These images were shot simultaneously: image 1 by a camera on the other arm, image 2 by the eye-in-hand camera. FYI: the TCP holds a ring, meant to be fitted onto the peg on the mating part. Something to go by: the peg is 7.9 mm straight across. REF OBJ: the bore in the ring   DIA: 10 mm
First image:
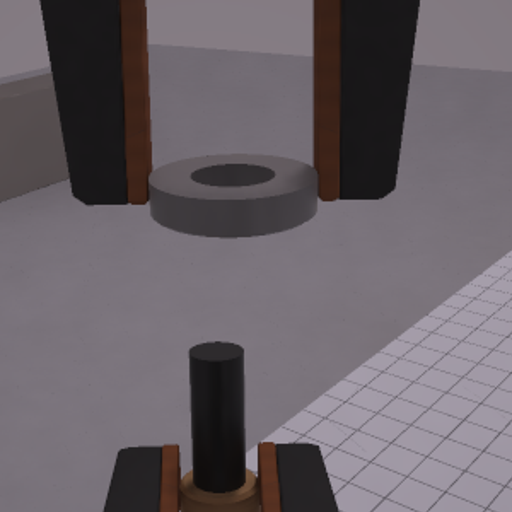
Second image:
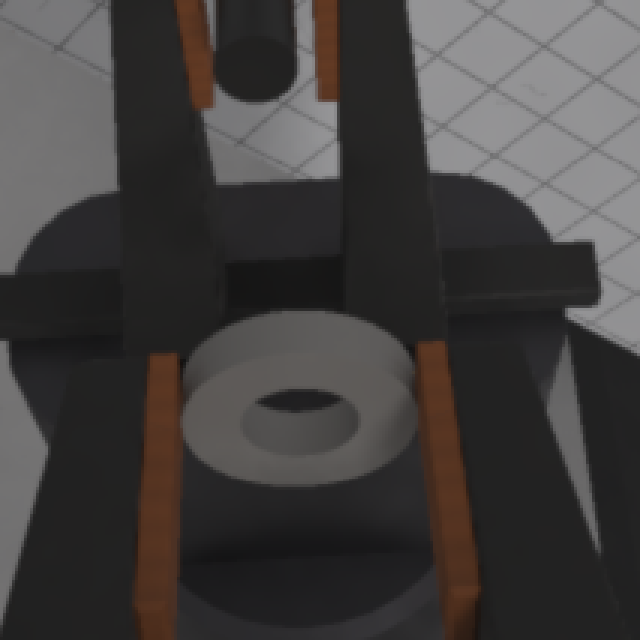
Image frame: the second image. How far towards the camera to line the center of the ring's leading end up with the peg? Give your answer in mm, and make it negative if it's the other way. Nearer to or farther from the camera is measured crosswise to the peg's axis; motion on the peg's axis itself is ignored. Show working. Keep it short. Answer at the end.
The second image: leading end at [298, 378], peg at [256, 70]
The first image: leading end at [233, 210], peg at [216, 351]
Let g be the gap along the axis, d the offset away from the second image's camera, and s the offset to the right in the second image
s ≈ 2.9 mm
In the second image it looks 26.7 mm out along the axis: 0.61 g + 0.79 d - 0.01 s = 26.7
In the first image it looks 16.5 mm out along the axis: 0.94 g - 0.34 d - 0.01 s = 16.5
Solving: g = 23.3 mm, d = 15.8 mm
Answer: 15.8
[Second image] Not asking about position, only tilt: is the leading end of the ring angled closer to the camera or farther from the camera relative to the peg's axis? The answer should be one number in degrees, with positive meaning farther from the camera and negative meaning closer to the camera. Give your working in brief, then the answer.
If it were straight, the ring would be seen about 49° from end-on
It's seen about 55° from end-on
Its tail end leans 55 - 49 = 6° farther from the camera, so its leading end points closer to the camera
Answer: -6
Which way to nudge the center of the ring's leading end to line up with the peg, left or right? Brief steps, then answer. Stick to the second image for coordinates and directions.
Leading end at [298, 378], peg at [256, 70]
Gap along the axis ≈ 23.4 mm
Pushed straight on, it lands at [291, 196]
Its miss has a component of 30.8 px right
Scale that way ≈ 10.53 px/mm
Offset = 30.8 / 10.53 = 2.9 mm
Answer: Left
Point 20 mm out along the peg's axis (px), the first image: [213, 212]
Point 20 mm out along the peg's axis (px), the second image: [258, 218]
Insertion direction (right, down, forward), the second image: [-0.04, -0.58, 0.82]
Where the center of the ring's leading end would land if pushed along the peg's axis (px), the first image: [236, 394]
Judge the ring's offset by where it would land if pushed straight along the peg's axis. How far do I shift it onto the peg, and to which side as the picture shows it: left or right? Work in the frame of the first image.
2.6 mm to the left
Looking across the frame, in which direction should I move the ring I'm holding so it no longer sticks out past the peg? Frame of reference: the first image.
To the left.
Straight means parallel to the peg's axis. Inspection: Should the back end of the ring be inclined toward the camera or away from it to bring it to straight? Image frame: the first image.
The back end should be inclined 7° away from the camera.
